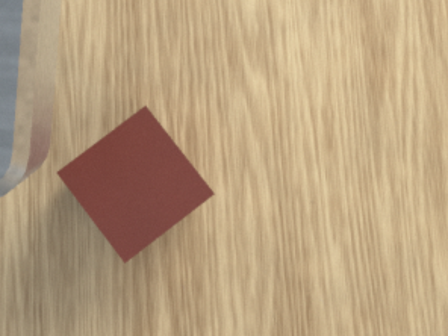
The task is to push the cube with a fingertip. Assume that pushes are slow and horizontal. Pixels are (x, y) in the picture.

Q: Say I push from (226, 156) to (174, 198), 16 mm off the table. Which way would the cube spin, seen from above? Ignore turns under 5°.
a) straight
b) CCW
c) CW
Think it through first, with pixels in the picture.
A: In the picture, it goes mostly left.
The center of mass is at (133, 187).
The push's line passes below the center of mass.
Pushing left, below the center of mass, turns it clockwise.
Answer: c
